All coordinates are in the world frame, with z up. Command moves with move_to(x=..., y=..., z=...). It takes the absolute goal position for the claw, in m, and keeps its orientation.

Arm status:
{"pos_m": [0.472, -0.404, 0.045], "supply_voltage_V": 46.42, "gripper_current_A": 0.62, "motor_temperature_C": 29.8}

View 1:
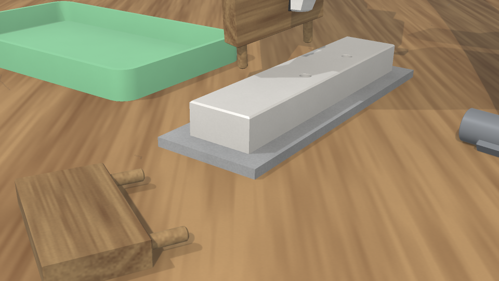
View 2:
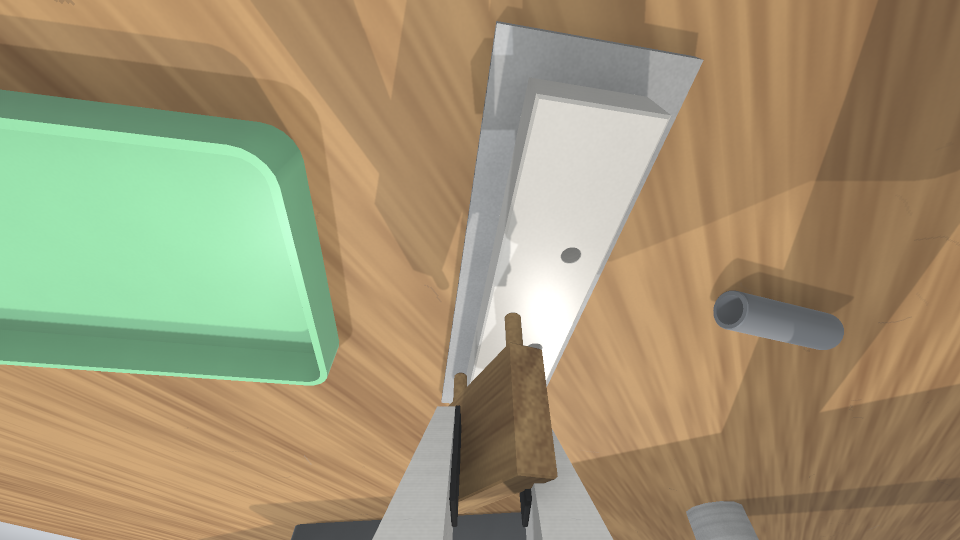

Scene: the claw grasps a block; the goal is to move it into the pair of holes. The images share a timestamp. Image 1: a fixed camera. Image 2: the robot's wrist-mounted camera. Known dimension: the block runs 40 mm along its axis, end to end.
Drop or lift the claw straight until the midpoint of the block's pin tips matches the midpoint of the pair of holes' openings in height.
move_to(x=0.472, y=-0.404, z=0.039)
